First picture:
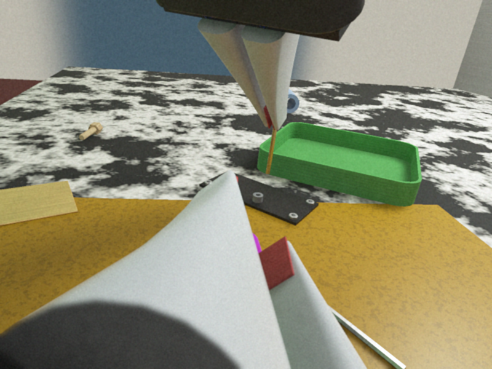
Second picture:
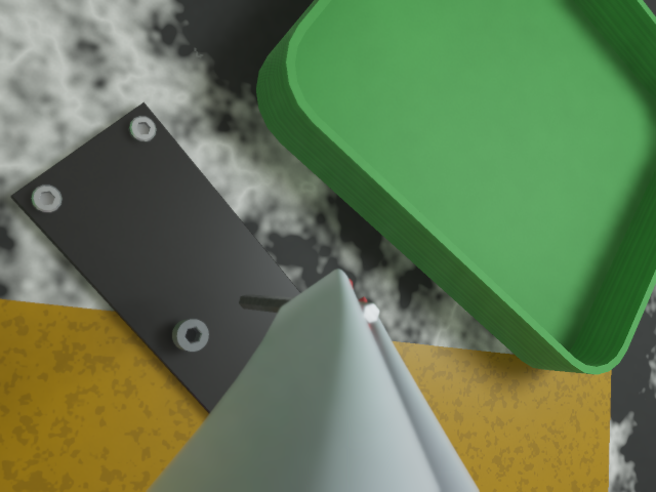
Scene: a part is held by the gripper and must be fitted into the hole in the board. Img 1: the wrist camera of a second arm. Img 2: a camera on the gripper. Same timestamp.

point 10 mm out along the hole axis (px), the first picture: (259, 183)
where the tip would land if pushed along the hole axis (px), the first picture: (265, 189)
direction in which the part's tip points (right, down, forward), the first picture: [-0.12, 0.87, 0.47]
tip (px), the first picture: (267, 173)
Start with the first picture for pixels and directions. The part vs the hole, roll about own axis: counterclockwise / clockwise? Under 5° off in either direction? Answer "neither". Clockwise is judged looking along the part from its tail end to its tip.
neither
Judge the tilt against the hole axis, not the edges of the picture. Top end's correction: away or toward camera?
away
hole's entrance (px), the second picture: (193, 335)
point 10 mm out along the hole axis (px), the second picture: (204, 336)
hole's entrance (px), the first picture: (258, 194)
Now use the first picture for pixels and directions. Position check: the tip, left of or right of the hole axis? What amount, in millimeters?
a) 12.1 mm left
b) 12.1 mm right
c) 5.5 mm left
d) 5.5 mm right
d
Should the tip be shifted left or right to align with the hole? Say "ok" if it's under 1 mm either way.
left
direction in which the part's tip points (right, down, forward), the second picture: [-0.47, 0.04, 0.88]
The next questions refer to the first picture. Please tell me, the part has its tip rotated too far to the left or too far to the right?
Too far to the left.
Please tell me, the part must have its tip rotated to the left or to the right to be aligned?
To the right.
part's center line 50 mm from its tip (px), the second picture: (348, 311)
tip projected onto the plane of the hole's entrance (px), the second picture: (226, 302)
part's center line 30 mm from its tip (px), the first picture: (273, 138)
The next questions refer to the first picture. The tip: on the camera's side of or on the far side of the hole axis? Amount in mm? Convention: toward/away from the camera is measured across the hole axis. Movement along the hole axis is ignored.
far side, 10.5 mm
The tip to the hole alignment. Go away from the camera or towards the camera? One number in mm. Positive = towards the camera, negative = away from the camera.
10.5
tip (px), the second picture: (245, 301)
